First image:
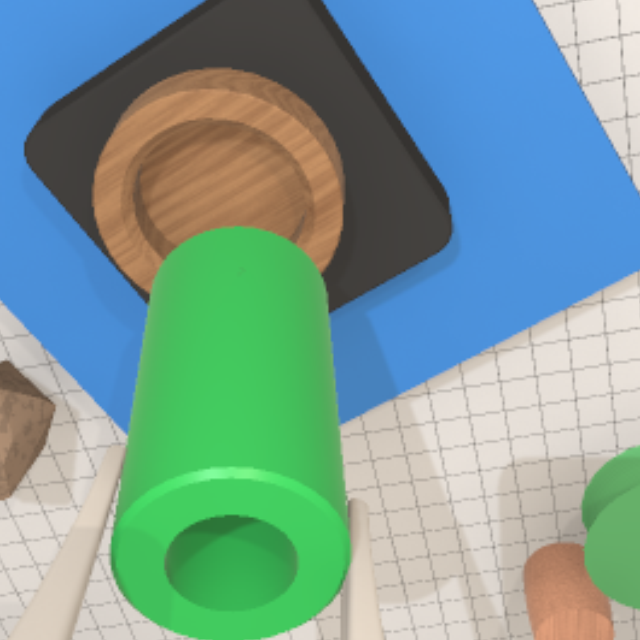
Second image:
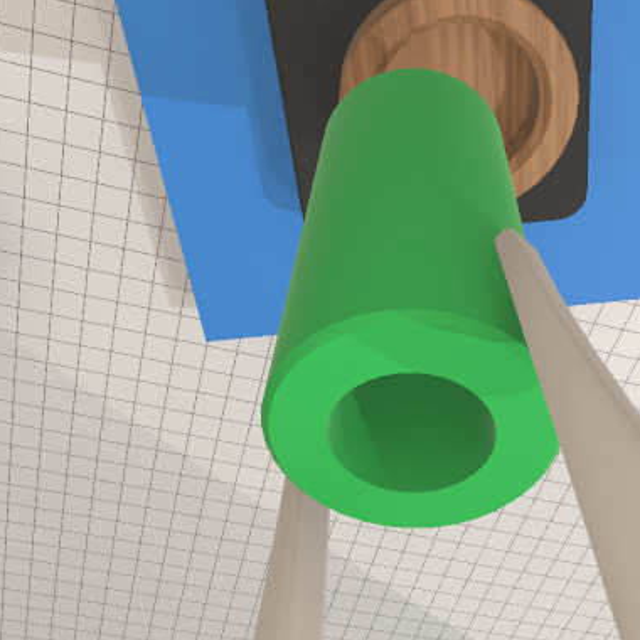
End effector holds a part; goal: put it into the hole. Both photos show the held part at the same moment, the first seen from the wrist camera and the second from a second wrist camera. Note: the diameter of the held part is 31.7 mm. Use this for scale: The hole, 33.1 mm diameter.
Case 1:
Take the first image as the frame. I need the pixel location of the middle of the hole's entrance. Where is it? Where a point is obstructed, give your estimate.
(218, 211)

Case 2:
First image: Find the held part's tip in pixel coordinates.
(239, 305)

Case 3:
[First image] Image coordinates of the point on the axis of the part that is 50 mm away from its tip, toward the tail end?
(234, 485)

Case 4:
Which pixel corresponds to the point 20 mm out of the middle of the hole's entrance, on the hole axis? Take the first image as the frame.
(205, 259)

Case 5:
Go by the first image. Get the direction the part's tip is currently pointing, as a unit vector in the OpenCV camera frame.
[-0.08, -0.56, 0.82]

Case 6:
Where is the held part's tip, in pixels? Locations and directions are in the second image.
(412, 154)

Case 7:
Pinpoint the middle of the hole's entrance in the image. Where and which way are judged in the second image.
(458, 109)

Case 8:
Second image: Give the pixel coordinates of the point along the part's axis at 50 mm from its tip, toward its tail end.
(411, 336)

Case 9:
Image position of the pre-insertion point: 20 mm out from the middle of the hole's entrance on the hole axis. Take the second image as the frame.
(471, 147)

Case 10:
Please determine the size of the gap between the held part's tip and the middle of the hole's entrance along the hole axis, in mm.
21 mm

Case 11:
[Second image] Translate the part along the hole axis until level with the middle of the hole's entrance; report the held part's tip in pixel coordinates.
(405, 114)

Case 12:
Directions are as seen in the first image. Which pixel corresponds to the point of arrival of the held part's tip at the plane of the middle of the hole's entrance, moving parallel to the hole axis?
(249, 252)

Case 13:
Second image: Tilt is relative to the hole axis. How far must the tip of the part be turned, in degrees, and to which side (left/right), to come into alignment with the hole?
4 degrees, left

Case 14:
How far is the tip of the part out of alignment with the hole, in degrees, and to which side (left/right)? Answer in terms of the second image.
4 degrees, right

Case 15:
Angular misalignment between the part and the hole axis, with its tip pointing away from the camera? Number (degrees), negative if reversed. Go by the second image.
-2

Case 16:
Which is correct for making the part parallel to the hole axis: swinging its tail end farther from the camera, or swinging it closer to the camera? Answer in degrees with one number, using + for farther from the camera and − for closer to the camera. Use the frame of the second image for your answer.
-2

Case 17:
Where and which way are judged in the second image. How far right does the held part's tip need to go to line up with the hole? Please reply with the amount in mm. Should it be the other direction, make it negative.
10

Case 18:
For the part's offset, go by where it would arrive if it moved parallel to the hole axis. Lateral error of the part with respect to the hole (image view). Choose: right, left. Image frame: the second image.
Left

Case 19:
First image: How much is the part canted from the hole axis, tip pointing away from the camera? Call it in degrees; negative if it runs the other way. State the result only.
0
